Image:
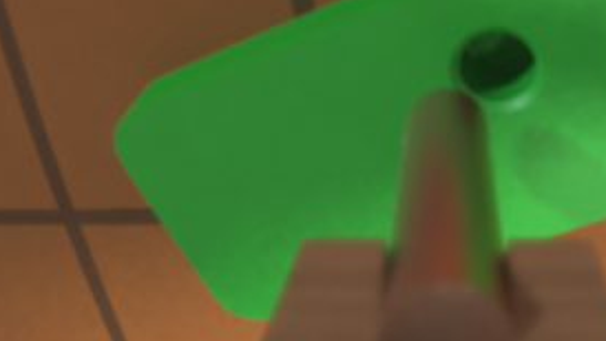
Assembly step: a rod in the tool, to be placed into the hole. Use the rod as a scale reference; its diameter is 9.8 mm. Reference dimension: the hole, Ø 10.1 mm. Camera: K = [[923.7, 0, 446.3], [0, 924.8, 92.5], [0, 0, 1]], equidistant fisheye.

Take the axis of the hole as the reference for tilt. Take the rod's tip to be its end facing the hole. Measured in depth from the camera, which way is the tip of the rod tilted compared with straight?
Away from the camera

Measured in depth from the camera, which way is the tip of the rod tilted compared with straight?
Away from the camera

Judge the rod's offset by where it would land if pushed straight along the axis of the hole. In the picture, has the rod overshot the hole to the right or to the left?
It has overshot to the left.

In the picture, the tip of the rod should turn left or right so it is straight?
right

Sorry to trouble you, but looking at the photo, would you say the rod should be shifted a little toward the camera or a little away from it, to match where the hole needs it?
toward

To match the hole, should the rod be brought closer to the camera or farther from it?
Closer

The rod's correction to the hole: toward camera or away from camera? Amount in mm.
Toward camera, 3.7 mm.
